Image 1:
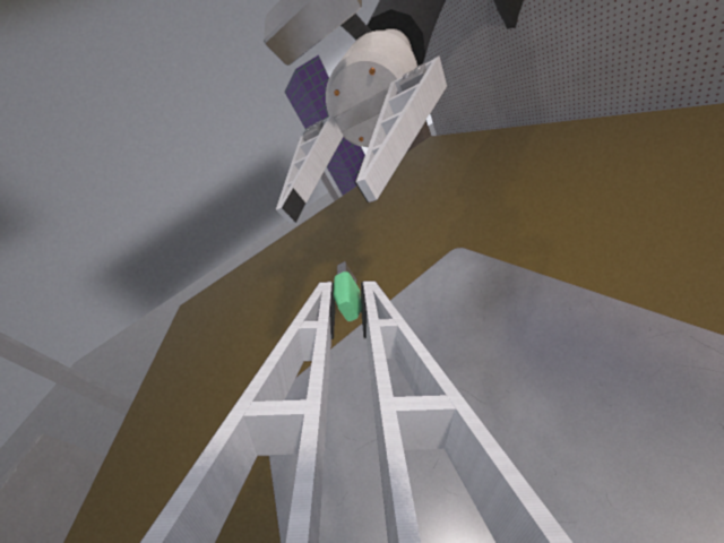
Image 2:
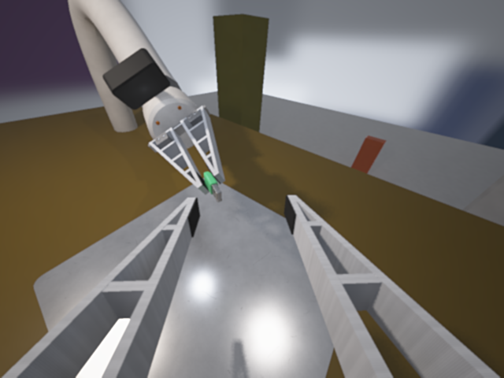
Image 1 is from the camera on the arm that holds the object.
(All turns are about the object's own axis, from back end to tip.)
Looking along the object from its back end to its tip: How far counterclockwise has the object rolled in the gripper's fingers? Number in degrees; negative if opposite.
28

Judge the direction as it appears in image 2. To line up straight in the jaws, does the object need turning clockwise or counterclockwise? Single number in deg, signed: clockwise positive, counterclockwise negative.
-28

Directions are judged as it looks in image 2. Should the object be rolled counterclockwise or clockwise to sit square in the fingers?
counterclockwise

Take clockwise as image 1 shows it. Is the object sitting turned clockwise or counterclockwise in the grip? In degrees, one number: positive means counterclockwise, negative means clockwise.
28
